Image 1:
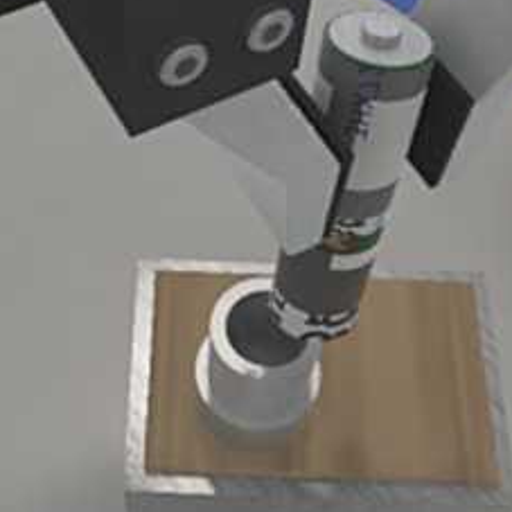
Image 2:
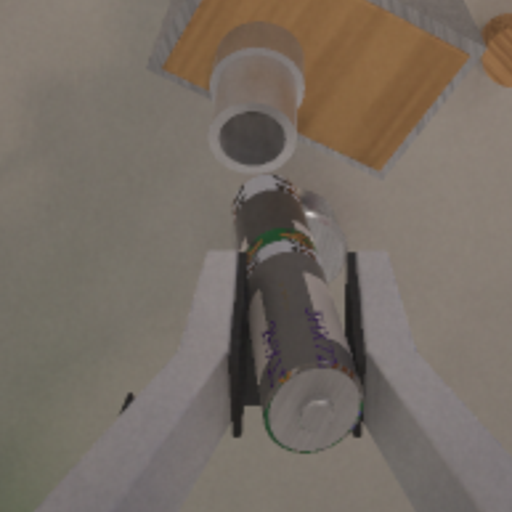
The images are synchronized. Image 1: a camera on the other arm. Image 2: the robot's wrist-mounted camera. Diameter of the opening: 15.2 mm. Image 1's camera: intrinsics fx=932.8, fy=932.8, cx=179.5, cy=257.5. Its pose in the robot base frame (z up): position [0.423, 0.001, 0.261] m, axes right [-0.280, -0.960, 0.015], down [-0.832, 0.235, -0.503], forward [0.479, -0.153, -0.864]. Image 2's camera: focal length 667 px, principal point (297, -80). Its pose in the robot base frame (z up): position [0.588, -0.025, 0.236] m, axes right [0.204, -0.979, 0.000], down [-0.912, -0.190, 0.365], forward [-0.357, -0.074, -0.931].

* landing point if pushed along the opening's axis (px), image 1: (301, 345)
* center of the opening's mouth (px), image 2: (252, 139)
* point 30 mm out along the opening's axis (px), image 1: (286, 239)
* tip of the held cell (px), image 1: (312, 310)
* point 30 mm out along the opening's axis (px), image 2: (242, 248)
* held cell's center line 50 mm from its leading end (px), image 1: (380, 37)

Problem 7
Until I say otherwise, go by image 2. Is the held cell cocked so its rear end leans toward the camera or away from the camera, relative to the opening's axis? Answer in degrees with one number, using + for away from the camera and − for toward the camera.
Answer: -13
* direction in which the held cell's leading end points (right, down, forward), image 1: [-0.07, 0.72, 0.69]

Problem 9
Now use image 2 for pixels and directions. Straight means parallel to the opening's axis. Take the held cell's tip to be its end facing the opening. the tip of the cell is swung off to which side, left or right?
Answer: left

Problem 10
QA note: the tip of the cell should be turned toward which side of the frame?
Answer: Right
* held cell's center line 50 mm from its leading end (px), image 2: (314, 410)
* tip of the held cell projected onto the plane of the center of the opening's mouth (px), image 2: (268, 159)
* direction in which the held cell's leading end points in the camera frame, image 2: [-0.18, -0.15, 0.97]

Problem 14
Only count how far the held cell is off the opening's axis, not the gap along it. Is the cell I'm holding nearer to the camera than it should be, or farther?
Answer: It's farther than it should be.
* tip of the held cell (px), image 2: (265, 205)
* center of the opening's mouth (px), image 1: (267, 327)

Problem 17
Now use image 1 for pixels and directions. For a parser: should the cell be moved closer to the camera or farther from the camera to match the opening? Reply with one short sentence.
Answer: It should be moved farther from the camera.

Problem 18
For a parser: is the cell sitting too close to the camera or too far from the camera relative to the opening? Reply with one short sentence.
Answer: It is too close to the camera.
